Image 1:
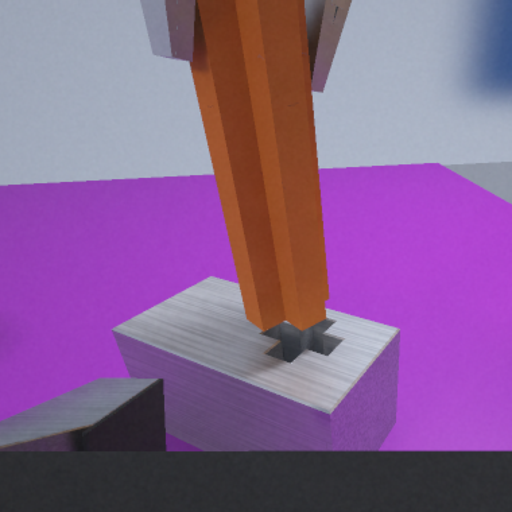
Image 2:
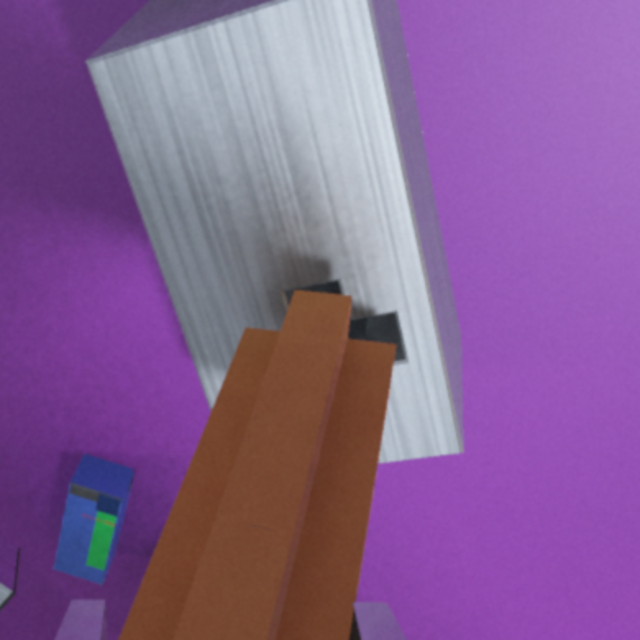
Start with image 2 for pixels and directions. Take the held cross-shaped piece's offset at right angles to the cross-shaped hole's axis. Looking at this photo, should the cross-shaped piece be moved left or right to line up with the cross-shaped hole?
It should be moved right.
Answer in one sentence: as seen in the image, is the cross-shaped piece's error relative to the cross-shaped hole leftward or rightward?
Its error is leftward.
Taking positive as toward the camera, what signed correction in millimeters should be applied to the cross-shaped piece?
-3.7 mm
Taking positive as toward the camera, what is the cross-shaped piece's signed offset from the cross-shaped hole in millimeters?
+3.7 mm
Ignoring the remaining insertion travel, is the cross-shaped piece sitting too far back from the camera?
No.
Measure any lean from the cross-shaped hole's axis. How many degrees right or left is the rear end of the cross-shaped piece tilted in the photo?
2° left.
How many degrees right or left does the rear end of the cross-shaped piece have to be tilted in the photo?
2° right.
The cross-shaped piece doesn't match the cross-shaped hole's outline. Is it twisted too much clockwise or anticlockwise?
clockwise
